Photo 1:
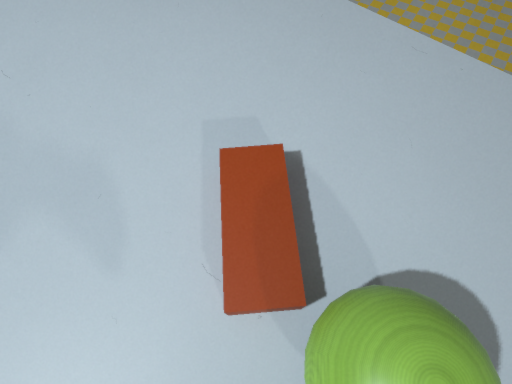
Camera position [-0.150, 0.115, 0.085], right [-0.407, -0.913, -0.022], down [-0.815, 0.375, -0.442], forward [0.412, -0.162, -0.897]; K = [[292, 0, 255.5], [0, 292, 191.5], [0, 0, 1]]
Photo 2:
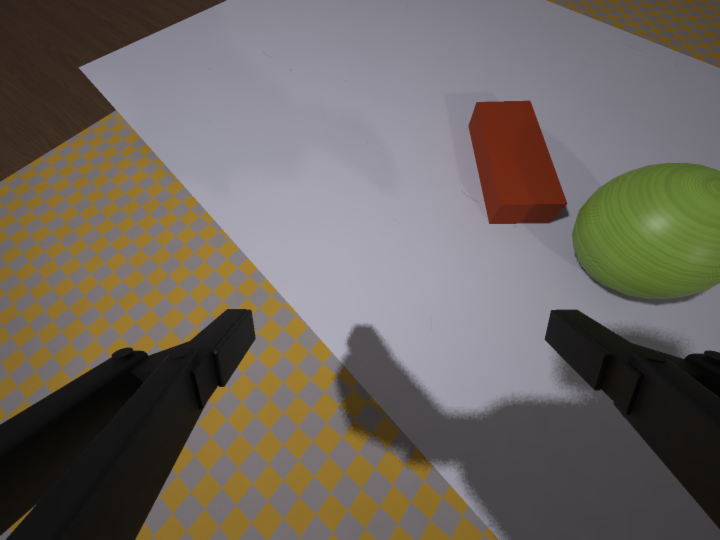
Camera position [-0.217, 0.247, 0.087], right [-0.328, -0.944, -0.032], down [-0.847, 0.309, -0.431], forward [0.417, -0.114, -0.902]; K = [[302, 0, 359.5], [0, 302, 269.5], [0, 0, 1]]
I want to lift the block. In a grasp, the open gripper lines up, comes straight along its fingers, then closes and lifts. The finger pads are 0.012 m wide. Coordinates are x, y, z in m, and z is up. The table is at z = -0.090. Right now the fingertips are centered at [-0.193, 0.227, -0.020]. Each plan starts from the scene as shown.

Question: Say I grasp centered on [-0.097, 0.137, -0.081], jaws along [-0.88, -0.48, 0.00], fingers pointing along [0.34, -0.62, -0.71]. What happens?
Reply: A finger catches its edge, and pushes it aside.

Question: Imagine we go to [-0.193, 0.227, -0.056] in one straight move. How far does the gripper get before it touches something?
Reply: All the way

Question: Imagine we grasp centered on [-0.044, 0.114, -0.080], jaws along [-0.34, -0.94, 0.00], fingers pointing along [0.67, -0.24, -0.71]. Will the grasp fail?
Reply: Yes.

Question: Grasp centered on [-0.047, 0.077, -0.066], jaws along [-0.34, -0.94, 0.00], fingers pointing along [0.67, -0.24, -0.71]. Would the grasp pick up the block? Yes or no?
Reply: Yes

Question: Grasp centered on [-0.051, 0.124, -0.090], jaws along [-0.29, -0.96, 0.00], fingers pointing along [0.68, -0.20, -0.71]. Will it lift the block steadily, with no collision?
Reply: No.

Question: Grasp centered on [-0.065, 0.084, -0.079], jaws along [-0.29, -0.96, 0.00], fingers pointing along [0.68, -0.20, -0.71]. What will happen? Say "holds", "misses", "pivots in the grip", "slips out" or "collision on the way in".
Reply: holds

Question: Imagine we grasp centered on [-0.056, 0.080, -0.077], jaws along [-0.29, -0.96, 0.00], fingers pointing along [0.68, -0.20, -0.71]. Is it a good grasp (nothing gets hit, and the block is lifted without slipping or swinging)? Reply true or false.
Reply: true

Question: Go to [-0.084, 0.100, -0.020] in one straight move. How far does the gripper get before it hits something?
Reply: All the way
